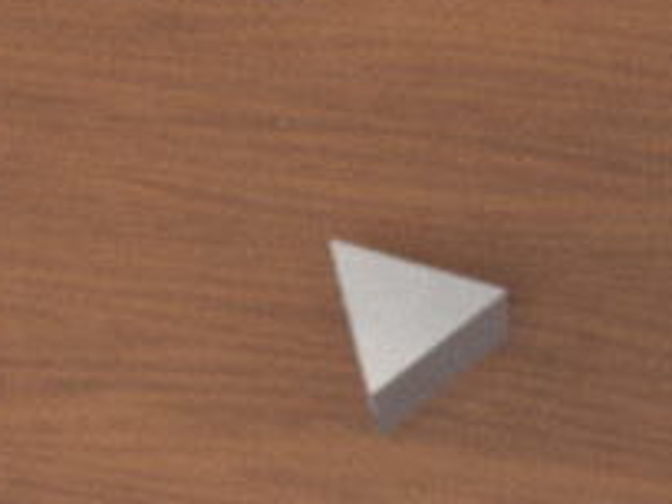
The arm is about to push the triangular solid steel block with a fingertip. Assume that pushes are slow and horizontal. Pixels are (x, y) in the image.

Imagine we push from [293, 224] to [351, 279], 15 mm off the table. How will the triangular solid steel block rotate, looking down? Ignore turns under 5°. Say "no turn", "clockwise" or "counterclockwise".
no turn
